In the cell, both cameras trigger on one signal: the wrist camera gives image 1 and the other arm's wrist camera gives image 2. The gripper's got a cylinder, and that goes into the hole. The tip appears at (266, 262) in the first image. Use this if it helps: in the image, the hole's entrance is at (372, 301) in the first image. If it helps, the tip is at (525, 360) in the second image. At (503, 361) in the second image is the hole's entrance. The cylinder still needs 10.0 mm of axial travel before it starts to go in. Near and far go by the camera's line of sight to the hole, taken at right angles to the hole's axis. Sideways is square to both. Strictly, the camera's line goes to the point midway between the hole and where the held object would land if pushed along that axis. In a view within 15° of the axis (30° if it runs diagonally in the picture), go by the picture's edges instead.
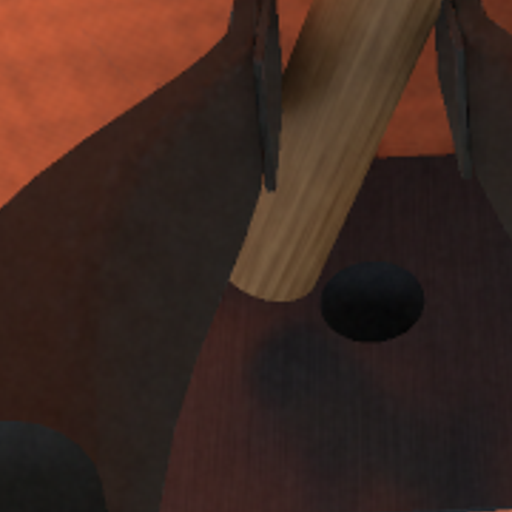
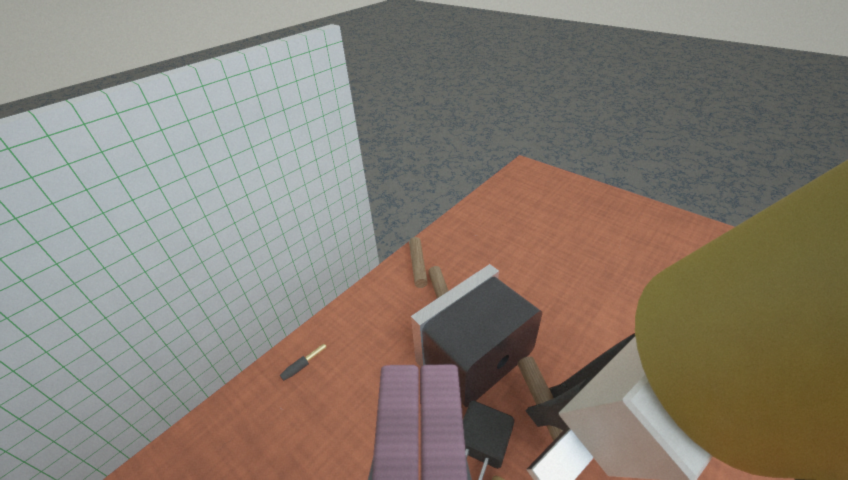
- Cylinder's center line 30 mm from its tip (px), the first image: (352, 60)
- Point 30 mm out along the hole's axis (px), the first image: (352, 124)
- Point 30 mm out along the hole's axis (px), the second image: (537, 393)
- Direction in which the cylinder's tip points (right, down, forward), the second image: [-0.28, -0.70, 0.66]
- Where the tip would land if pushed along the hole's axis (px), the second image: (514, 351)
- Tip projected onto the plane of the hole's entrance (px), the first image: (277, 315)
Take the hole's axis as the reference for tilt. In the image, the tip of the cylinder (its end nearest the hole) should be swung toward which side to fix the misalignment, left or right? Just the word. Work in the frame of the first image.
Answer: right
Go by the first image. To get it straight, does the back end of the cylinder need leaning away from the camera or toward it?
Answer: Toward the camera
